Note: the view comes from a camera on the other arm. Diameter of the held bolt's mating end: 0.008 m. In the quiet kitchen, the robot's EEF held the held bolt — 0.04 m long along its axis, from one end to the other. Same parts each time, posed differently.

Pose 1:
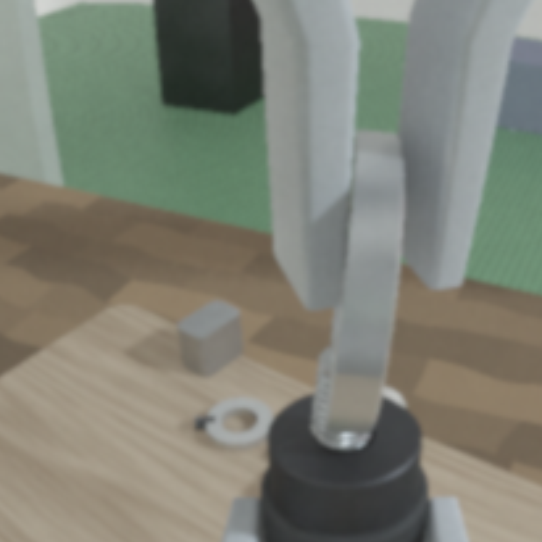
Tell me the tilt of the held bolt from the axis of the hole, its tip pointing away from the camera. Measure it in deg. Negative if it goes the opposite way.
+3.3
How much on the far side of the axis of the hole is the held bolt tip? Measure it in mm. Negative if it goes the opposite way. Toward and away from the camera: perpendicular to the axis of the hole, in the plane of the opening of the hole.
-1.2
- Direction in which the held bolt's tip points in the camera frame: [-0.10, 0.86, 0.49]

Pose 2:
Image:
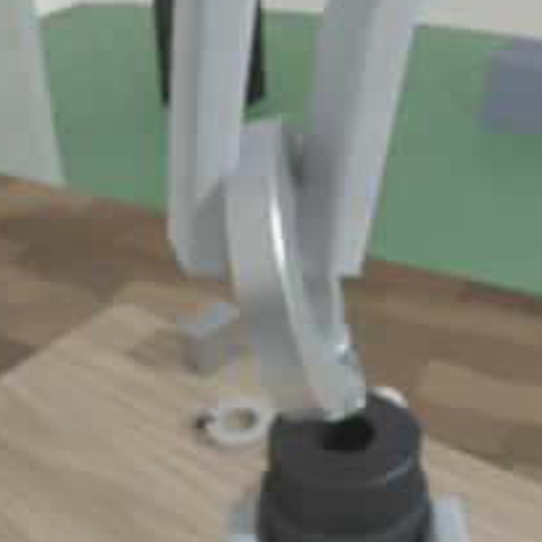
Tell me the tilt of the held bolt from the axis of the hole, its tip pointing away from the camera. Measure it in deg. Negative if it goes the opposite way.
+11.5
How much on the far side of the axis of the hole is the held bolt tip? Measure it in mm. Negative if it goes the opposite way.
+2.3
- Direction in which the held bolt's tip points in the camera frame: [0.21, 0.77, 0.60]

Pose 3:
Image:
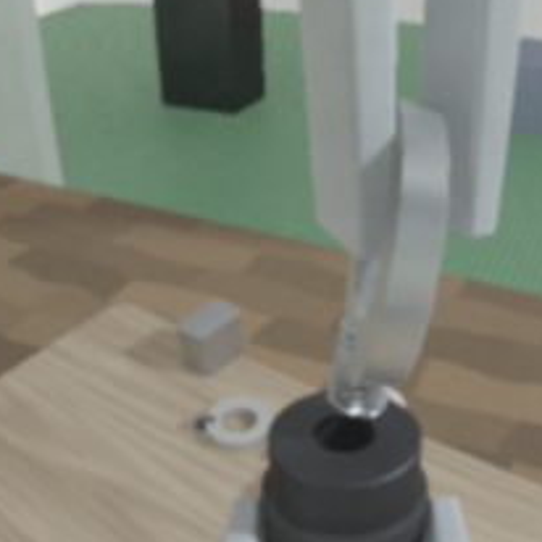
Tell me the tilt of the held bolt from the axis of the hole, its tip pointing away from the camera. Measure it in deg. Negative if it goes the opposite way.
-3.8
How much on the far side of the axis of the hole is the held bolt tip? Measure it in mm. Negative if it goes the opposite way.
+1.5
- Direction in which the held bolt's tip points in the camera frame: [-0.17, 0.91, 0.38]
